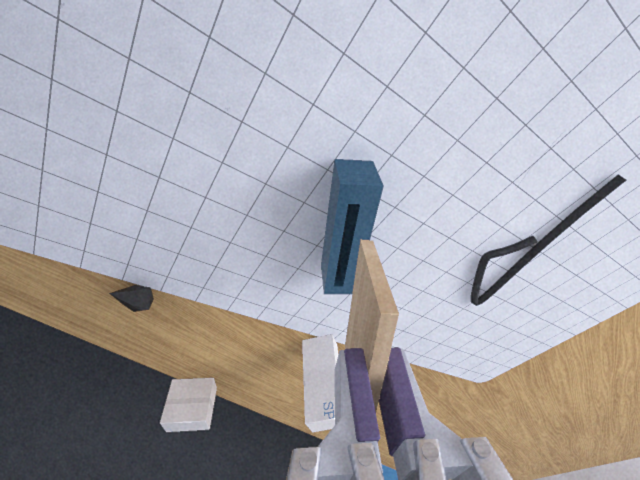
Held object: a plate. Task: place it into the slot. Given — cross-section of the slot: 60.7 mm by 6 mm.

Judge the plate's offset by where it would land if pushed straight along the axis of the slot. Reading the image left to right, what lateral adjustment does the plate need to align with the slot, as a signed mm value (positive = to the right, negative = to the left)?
-1.5 mm
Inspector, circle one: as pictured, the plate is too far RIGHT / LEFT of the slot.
Right
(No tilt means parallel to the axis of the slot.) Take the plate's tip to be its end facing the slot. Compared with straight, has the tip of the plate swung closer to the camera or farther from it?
farther
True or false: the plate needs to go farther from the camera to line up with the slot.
False
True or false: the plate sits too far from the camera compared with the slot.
True
